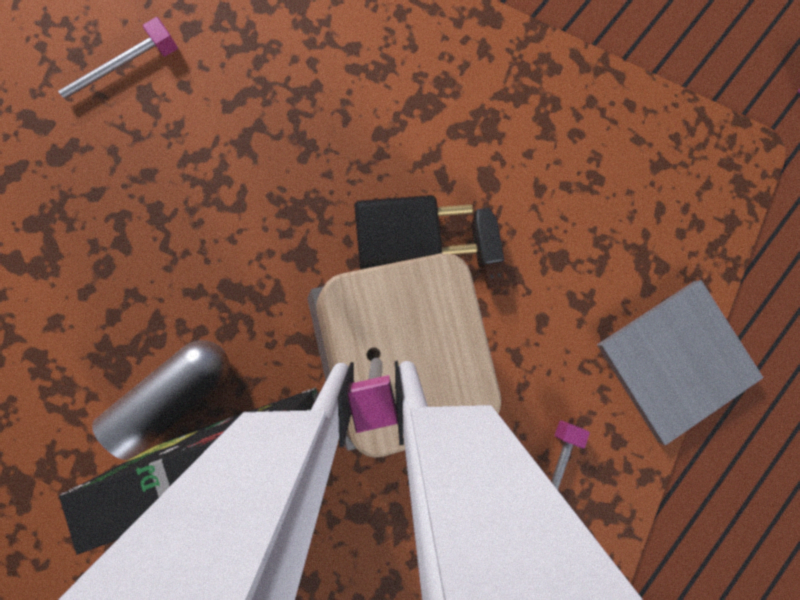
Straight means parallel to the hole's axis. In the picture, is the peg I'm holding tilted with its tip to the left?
No
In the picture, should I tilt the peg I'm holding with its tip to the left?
Yes
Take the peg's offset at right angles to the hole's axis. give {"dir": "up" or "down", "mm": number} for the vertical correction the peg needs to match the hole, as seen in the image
{"dir": "up", "mm": 3.2}
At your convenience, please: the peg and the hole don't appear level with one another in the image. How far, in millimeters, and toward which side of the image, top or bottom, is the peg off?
Toward the bottom, 3.2 mm
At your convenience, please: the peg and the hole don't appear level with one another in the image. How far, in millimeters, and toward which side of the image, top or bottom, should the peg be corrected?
Toward the top, 3.2 mm
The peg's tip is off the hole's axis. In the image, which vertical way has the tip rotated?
Up
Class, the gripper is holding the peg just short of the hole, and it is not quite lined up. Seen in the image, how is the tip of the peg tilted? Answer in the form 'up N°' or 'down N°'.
up 10°
